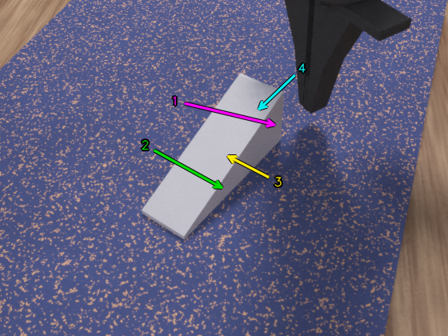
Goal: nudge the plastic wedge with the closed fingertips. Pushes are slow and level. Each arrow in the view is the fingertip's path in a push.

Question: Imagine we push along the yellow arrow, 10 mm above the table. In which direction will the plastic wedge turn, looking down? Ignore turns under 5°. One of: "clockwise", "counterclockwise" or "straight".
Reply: clockwise
